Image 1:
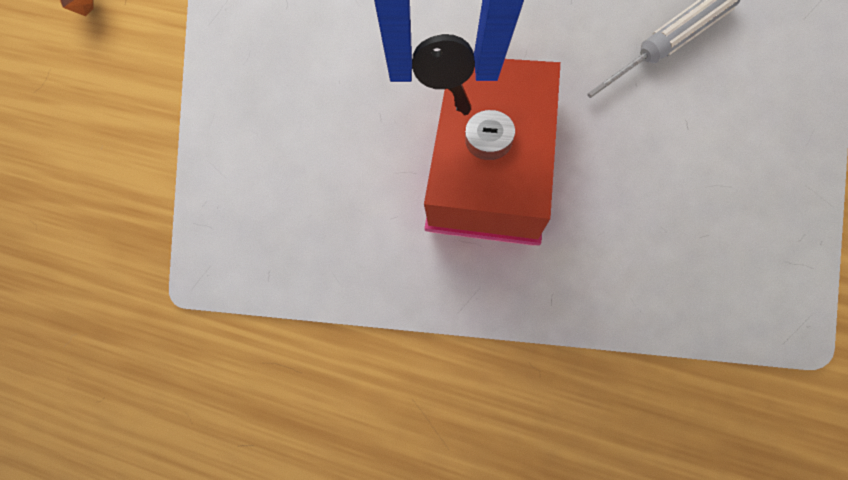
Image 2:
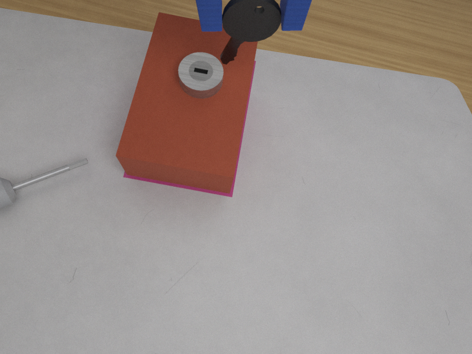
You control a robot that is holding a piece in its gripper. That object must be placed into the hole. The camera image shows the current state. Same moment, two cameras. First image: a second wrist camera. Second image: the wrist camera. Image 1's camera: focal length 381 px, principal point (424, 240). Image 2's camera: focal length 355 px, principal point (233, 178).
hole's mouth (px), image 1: (490, 130)
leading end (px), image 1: (466, 113)
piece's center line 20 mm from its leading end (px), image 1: (452, 83)
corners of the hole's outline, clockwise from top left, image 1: (483, 127), (497, 128), (497, 133), (482, 132)
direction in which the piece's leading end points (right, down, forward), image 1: [0.38, 0.32, 0.87]
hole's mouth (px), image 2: (200, 70)
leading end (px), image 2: (224, 62)
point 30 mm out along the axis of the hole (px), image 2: (200, 29)
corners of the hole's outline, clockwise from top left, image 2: (194, 67), (208, 70), (207, 74), (193, 71)
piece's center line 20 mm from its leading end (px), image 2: (240, 36)
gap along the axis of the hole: 11.1 mm
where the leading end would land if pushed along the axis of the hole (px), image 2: (223, 75)
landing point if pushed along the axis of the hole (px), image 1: (465, 127)
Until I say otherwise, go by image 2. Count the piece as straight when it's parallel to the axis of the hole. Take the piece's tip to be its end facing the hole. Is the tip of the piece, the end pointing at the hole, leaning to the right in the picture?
No
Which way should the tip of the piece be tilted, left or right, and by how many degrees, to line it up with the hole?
Right, 17 degrees
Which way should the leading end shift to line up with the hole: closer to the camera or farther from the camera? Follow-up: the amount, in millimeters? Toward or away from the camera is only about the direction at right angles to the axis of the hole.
1.9 mm farther
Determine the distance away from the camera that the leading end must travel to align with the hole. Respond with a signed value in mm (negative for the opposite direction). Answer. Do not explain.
1.9
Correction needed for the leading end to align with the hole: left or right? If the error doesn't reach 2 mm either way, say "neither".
left
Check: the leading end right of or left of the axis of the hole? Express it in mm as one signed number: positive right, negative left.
11.7
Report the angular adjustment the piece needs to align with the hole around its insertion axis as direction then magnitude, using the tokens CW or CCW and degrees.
CW 10
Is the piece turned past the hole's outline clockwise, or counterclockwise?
counterclockwise
